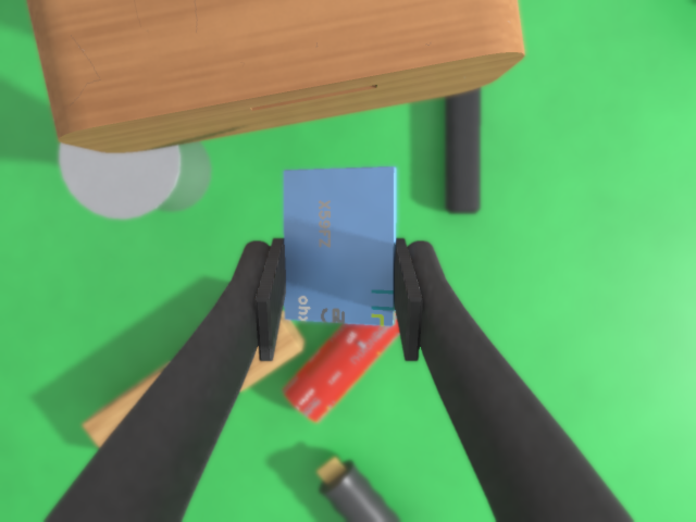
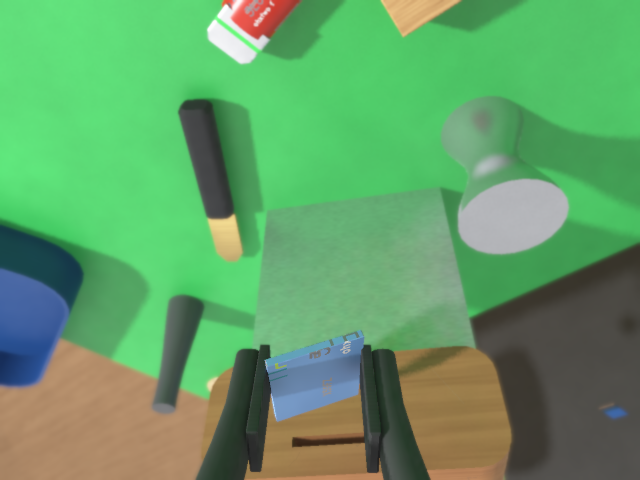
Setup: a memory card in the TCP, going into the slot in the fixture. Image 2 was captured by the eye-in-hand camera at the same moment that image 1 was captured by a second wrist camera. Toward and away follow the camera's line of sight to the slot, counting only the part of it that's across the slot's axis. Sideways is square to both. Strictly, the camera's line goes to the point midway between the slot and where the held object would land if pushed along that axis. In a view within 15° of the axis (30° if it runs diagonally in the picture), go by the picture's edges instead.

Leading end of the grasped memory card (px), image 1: (338, 168)
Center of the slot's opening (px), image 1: (314, 97)
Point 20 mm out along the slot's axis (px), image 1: (332, 199)
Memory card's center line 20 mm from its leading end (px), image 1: (338, 265)
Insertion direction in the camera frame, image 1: [-0.18, -0.98, -0.10]
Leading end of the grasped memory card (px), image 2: (317, 404)
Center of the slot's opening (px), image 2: (333, 439)
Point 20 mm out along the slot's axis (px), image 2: (321, 410)
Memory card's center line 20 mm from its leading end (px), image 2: (315, 371)
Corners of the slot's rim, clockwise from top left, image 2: (292, 437), (375, 431), (376, 442), (291, 447)
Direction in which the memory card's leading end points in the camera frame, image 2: [0.02, 0.65, 0.76]
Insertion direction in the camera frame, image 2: [0.20, 0.66, 0.72]
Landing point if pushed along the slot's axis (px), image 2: (325, 425)
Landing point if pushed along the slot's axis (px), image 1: (326, 100)

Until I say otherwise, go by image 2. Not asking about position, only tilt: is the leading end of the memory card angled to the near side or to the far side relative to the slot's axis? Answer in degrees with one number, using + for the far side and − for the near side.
5

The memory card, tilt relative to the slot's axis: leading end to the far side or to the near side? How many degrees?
5 degrees to the far side

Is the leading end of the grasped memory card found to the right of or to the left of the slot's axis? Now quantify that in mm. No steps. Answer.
0.4 mm left

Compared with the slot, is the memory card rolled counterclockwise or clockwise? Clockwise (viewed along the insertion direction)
Counterclockwise

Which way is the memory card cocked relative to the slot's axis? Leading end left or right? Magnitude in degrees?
9 degrees left

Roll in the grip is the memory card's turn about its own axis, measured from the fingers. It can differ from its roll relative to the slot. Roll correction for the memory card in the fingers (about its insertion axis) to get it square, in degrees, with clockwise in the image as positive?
20°

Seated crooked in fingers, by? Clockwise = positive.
-20°

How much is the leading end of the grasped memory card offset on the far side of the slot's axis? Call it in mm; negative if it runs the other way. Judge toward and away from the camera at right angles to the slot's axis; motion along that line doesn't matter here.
5.1
